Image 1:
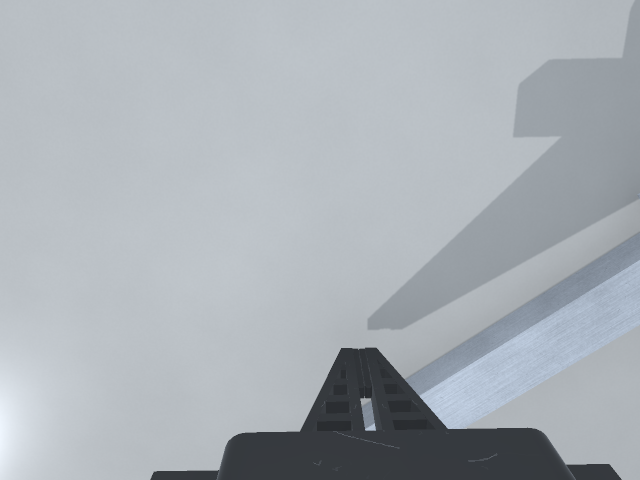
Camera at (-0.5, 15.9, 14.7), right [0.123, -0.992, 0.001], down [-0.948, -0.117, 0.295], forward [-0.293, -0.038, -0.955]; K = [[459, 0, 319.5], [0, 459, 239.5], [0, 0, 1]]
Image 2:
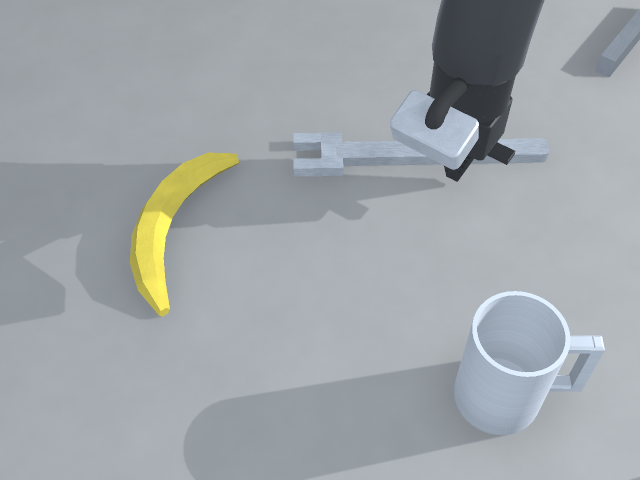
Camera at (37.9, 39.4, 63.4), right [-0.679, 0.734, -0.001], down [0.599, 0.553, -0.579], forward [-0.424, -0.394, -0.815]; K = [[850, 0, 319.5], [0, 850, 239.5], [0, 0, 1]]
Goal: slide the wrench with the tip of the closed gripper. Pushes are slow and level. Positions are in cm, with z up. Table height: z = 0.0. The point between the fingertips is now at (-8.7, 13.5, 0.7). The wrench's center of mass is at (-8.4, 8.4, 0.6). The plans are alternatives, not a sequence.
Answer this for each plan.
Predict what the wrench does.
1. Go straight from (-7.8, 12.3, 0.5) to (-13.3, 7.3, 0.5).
It slides, and turns counterclockwise by about 30° (seen from above).
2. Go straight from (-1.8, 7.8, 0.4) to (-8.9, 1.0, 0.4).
It slides, and turns clockwise by about 30° (seen from above).
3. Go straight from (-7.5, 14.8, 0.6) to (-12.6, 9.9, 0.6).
It slides, and turns counterclockwise by about 15° (seen from above).
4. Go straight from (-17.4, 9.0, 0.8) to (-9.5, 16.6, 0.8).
It slides, and turns clockwise by about 25° (seen from above).
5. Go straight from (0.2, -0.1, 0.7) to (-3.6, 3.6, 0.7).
It slides along with almost no turn.
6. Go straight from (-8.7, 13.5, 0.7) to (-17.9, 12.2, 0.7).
It slides, and turns counterclockwise by about 20° (seen from above).
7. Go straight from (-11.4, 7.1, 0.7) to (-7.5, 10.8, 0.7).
It slides, and turns clockwise by about 20° (seen from above).
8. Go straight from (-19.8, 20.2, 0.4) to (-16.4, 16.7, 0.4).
It slides along with almost no turn.
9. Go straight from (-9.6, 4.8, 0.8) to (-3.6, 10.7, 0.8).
It slides, and turns counterclockwise by about 25° (seen from above).
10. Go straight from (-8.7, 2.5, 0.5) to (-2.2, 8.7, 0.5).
It slides, and turns counterclockwise by about 25° (seen from above).
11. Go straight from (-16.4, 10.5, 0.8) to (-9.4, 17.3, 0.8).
It slides, and turns clockwise by about 25° (seen from above).
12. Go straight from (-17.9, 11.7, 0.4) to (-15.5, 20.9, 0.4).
It slides, and turns clockwise by about 15° (seen from above).
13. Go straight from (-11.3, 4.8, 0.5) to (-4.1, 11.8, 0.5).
It slides, and turns counterclockwise by about 20° (seen from above).
